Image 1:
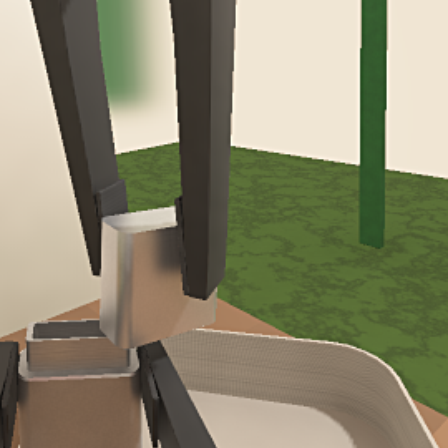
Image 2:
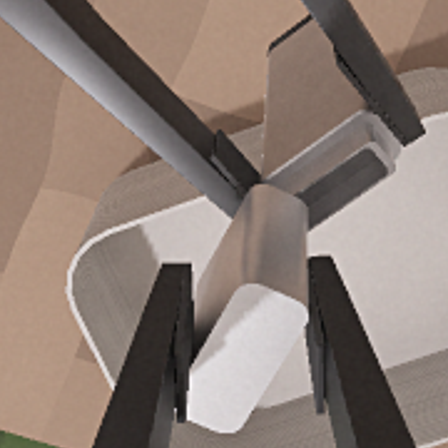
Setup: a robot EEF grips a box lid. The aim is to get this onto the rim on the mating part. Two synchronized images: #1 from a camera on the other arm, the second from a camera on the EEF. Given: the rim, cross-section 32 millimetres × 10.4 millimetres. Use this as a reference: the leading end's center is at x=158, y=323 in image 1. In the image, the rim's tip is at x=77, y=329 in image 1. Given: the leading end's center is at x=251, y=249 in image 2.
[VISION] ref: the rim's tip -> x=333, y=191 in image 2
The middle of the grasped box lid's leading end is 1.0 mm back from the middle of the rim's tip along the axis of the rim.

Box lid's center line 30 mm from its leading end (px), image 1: x=161, y=231
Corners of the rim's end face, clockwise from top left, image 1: x=28, y=322, x=126, y=317, x=130, y=336, x=25, y=341
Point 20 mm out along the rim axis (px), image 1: x=75, y=268
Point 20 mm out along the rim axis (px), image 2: x=339, y=241
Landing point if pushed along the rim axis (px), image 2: x=251, y=246
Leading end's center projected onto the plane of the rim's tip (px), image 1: x=158, y=326

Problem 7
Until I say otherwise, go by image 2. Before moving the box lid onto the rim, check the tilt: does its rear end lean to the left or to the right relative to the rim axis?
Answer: Left

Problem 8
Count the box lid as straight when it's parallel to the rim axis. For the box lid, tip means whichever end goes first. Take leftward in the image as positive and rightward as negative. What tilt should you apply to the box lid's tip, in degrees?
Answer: 2°

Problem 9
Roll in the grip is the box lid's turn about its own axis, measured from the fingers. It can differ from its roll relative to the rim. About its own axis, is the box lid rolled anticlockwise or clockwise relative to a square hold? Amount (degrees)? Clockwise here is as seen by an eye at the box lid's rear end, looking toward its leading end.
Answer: Clockwise, 27°

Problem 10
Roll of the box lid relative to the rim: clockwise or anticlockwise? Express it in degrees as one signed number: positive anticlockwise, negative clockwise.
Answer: 25

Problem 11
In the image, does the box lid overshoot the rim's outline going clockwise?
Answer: No.

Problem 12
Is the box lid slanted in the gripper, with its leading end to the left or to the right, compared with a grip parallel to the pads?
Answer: Right

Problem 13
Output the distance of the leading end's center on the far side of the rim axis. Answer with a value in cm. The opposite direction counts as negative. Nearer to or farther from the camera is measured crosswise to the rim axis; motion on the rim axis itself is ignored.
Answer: 1.52

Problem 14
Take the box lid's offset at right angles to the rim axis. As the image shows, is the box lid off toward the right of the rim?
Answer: No

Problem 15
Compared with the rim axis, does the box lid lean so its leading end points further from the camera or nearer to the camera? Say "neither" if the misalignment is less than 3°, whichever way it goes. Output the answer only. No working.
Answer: neither

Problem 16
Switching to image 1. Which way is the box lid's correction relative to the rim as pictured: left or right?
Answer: Left
